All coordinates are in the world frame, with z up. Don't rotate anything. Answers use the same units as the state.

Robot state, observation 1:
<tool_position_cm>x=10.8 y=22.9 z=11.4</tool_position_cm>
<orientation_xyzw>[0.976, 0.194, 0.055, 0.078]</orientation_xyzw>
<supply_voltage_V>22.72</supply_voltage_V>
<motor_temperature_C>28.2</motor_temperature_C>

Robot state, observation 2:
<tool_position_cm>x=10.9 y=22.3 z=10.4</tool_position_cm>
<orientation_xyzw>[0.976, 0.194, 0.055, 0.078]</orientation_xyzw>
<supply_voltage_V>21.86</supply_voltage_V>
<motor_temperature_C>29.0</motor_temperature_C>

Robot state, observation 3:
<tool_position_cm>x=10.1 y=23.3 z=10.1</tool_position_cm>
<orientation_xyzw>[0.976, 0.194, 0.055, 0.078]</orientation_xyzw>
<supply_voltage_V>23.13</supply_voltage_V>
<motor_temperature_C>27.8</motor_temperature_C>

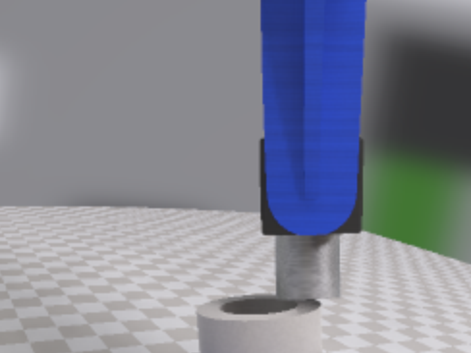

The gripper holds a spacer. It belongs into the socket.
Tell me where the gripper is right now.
x=10.1 y=23.3 z=10.1
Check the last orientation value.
[0.976, 0.194, 0.055, 0.078]
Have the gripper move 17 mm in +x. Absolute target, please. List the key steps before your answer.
Now at x=10.1 y=23.3 z=10.1
Move by x=1.7 y=0.0 z=0.0
x: 10.1 + 1.7 = 11.8
y: 23.3 + 0.0 = 23.3
z: 10.1 + 0.0 = 10.1
=> x=11.8 y=23.3 z=10.1
